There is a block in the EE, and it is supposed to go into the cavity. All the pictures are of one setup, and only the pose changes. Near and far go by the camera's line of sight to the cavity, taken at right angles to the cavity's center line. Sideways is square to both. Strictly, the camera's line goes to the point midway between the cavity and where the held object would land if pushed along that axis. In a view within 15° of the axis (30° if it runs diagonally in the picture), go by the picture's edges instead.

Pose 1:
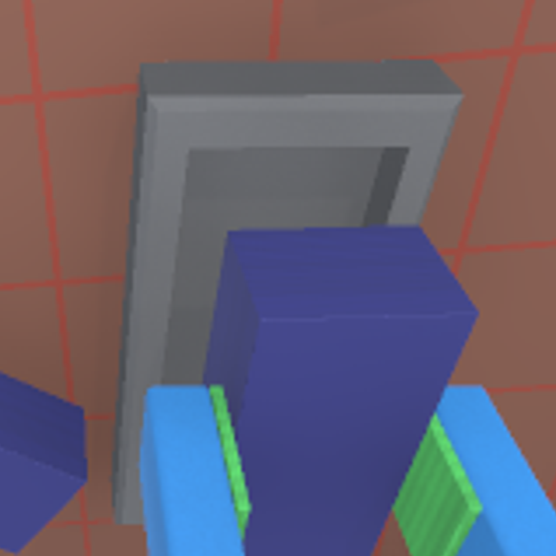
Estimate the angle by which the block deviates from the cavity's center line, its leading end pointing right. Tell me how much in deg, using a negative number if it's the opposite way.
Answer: -2

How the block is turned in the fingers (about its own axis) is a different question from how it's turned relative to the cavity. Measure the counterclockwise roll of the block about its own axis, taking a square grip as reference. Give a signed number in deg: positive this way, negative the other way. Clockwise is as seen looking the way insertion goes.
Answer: 0

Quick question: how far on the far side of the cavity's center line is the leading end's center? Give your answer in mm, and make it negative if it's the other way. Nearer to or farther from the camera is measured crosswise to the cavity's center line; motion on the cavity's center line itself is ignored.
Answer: 6.8

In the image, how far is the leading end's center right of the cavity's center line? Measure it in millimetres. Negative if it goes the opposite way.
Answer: 0.6
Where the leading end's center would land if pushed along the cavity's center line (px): [274, 348]
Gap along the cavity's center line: 7.7 mm

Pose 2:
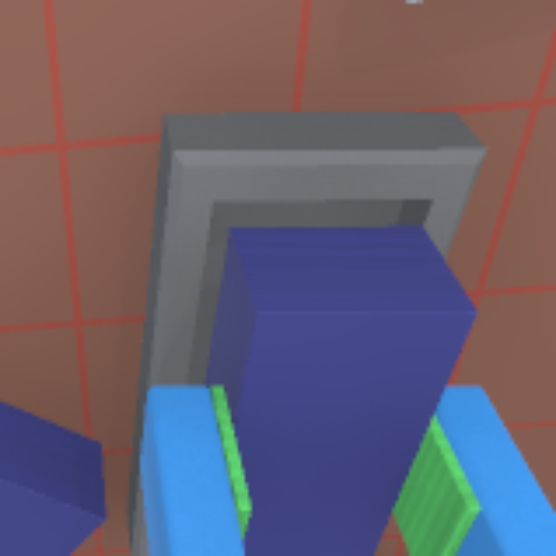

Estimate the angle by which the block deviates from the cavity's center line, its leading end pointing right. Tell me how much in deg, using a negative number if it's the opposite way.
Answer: 0

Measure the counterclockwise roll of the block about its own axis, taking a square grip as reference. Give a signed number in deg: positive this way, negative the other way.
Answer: 0

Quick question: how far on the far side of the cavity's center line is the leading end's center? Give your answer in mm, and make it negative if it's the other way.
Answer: 0.0

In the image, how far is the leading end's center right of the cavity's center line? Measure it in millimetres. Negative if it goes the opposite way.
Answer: 0.0
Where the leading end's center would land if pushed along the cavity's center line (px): [282, 364]
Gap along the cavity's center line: 3.7 mm
